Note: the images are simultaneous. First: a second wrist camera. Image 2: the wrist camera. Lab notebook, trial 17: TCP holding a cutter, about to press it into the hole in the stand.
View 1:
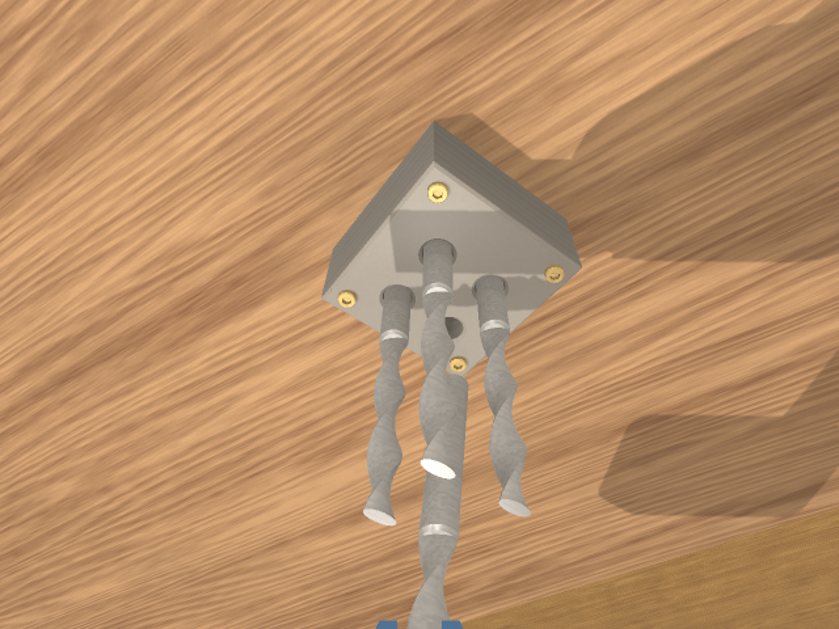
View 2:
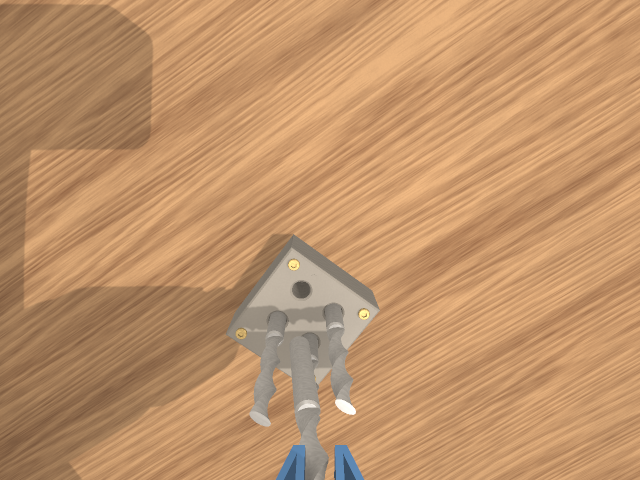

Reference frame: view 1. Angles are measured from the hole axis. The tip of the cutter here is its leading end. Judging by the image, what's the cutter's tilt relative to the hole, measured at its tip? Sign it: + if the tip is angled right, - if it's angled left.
5°
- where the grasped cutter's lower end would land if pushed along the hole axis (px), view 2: (300, 311)

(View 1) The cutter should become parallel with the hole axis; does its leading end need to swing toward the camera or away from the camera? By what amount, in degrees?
0 degrees
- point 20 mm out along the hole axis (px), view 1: (449, 376)
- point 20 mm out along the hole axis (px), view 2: (300, 307)
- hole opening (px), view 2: (301, 290)
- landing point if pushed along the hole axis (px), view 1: (450, 302)
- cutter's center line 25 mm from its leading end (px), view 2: (303, 379)

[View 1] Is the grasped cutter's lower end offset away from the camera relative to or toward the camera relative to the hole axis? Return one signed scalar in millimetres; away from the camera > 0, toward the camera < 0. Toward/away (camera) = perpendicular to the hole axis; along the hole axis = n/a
-10

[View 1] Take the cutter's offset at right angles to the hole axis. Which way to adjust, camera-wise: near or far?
Far.
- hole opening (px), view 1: (448, 330)
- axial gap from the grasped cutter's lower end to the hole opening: 33 mm
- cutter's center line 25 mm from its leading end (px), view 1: (445, 464)
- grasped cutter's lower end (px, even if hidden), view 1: (452, 383)
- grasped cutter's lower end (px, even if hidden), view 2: (299, 344)
